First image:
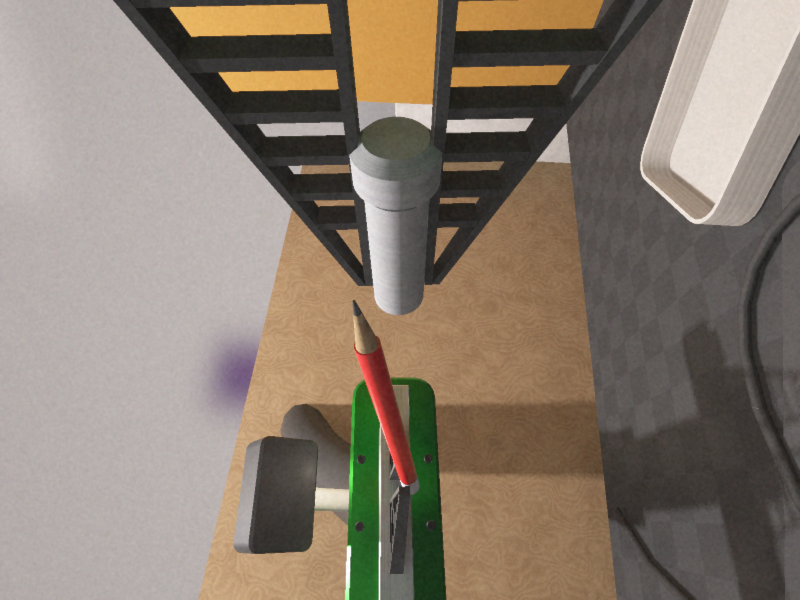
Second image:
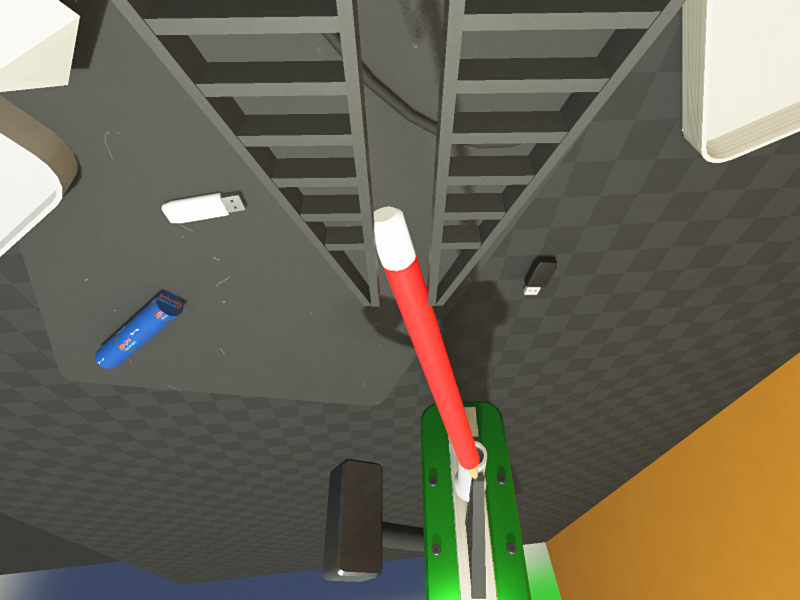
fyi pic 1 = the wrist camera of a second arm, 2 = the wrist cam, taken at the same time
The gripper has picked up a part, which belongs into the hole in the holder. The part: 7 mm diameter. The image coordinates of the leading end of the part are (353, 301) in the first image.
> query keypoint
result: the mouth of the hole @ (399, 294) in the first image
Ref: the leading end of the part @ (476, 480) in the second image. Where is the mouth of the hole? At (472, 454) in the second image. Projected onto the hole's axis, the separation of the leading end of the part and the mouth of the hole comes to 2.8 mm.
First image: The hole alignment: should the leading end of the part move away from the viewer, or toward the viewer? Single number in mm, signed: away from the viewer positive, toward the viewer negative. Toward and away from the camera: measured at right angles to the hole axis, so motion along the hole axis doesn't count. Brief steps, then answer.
The first image: leading end at (353, 301), hole at (399, 294)
The second image: leading end at (476, 480), hole at (472, 454)
Let g be the gap along the axis, d the offset away from the first image's camera, and s the offset to the right in the first image
s ≈ -10.3 mm
In the first image it looks 1.4 mm out along the axis: 0.56 g - 0.83 d - 0.08 s = 1.4
In the second image it looks 2.2 mm across the axis (right is positive): 1.0 d - 0.09 s = 2.2
Solving: g = 2.9 mm, d = 1.3 mm
Final answer: -1.3

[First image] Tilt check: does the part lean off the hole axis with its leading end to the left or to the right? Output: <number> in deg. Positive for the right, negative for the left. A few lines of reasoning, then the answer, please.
Leading end at (353, 301)
50 mm back along its center line: (387, 408)
If it were straight, that would be at (368, 384)
The difference has a component of 16.1 px to the right
At about 3.15 px/mm, that's 16.1 / 3.15 = 5.1 mm
Its rear end leans asin(5.1 / 50) = 6° that way, so its leading end points to the left
Final answer: -6

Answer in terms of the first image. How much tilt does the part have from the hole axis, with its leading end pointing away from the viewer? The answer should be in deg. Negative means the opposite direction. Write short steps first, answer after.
Leading end at (353, 301)
50 mm back along its center line: (387, 408)
If it were straight, that would be at (368, 384)
The difference has a component of 27.2 px toward the viewer
At about 3.0 px/mm, that's 27.2 / 3.0 = 9.1 mm
Its rear end leans asin(9.1 / 50) = 10° that way, so its leading end points away from the viewer
Final answer: +10
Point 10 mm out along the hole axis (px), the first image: (399, 317)
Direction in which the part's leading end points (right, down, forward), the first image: [-0.13, -0.68, -0.73]
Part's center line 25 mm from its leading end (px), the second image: (465, 447)
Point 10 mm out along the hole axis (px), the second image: (473, 444)
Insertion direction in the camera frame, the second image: [0.10, 0.63, 0.77]
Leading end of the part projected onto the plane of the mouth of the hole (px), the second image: (476, 482)
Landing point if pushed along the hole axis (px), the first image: (352, 294)
